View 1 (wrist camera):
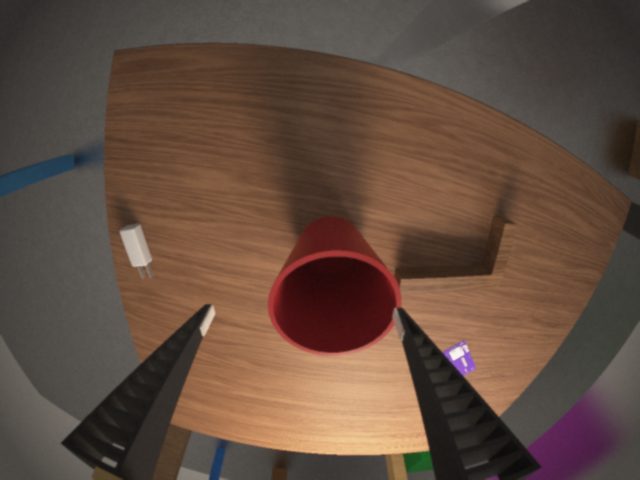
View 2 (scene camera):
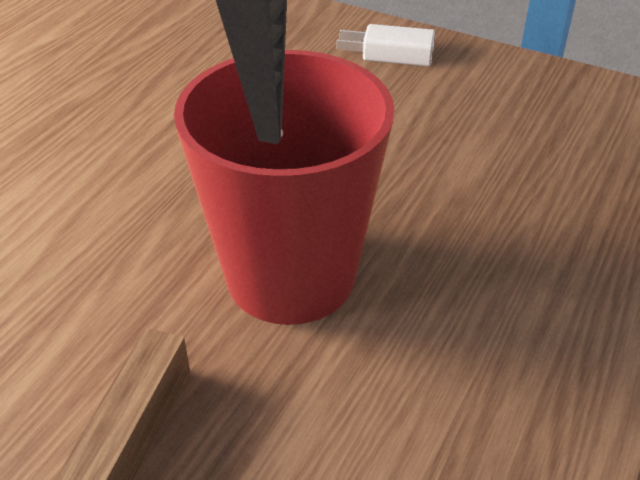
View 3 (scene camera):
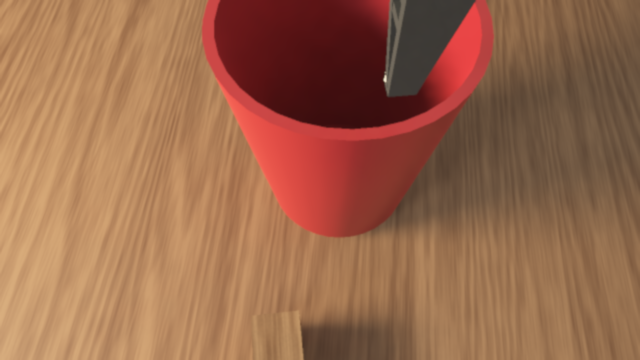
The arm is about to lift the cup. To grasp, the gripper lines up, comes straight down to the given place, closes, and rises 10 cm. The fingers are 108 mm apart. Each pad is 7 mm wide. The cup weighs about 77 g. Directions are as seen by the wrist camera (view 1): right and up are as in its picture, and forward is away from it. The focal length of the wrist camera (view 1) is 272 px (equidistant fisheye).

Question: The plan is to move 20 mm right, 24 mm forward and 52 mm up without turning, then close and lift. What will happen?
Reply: It slips out as the fingers close.

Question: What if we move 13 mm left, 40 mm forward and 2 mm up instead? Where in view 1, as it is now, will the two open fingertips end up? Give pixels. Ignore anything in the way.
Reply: [217, 293] and [361, 296]

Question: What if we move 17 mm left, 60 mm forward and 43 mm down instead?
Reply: [224, 338] and [351, 343]
